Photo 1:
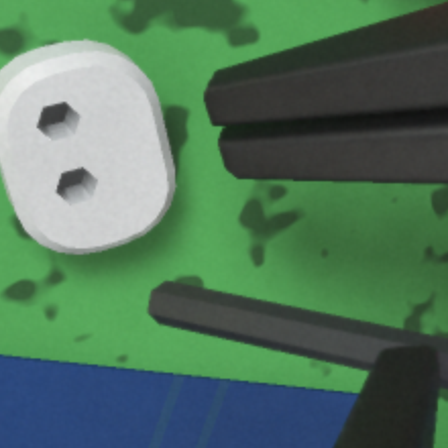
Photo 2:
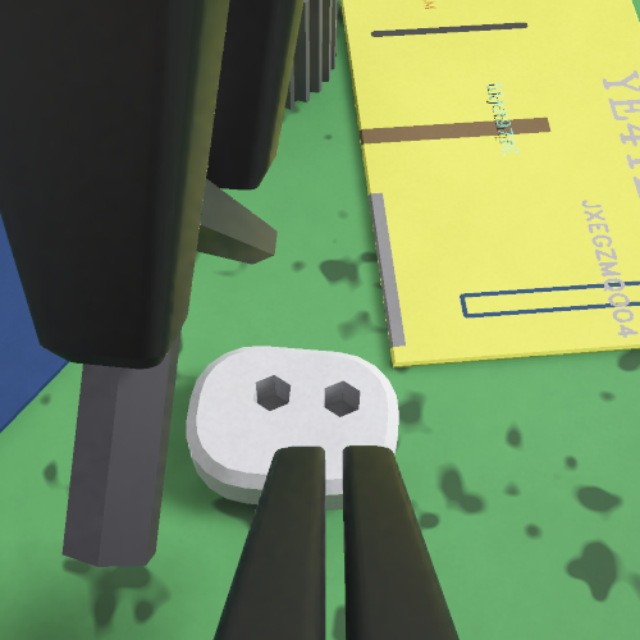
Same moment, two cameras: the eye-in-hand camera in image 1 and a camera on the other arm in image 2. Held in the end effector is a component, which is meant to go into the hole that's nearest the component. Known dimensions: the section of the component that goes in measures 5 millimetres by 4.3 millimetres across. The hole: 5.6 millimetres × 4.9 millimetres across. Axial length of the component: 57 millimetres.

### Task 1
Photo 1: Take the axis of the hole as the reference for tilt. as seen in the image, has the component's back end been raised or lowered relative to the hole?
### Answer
it's been raised.

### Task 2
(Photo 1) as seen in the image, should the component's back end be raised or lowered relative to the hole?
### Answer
it should be lowered.

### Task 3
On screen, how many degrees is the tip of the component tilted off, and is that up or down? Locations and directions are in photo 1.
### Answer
3°, down

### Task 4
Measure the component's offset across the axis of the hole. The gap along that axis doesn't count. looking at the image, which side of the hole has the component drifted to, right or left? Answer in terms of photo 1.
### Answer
right

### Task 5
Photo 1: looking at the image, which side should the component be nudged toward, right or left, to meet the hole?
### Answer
left

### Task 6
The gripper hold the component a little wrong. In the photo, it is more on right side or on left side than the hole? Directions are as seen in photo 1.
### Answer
Right side

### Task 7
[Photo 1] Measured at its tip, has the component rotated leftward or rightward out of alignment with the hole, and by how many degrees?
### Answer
Leftward, 33°

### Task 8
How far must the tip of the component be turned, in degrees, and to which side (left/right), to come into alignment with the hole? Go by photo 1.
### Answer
33 degrees, right
